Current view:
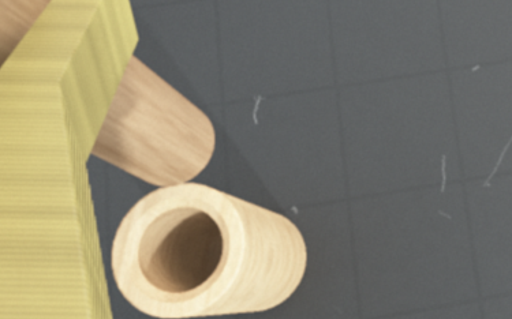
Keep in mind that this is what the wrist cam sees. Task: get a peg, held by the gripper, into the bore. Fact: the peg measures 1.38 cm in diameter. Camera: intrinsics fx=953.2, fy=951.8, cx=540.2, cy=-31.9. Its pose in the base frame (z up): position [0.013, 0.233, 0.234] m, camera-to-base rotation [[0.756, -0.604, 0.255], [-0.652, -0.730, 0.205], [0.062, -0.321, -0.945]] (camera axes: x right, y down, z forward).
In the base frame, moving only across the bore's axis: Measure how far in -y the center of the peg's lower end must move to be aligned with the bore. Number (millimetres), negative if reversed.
+12.3
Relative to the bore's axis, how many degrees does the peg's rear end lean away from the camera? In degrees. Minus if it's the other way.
+3
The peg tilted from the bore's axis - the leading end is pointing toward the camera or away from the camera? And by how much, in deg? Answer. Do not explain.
toward, 3°
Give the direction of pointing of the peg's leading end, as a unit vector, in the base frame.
[-0.02, -0.08, -1.00]
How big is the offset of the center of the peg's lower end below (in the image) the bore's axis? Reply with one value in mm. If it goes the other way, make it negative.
-15.5
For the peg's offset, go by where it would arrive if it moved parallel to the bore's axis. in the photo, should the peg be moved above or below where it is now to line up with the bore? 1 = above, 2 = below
2
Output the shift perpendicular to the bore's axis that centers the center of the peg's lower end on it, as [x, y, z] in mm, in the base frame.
[-10.5, -12.3, 0.0]
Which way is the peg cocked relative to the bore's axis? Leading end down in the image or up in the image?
down
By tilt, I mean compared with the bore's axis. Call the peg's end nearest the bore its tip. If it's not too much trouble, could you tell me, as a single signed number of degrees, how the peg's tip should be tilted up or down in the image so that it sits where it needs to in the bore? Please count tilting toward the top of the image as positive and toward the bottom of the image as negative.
+3°
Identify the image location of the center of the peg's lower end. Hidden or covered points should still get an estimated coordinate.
(176, 146)
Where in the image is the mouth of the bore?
(178, 248)
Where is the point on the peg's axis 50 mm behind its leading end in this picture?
(39, 57)
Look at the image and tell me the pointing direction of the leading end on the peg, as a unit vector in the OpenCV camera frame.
[-0.03, 0.39, 0.92]
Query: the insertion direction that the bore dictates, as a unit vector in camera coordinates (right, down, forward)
[-0.06, 0.32, 0.94]
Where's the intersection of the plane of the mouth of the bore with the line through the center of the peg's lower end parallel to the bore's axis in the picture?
(189, 152)
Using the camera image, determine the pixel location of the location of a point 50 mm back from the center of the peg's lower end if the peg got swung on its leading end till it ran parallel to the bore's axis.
(49, 85)
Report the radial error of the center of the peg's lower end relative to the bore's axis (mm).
16.2 mm
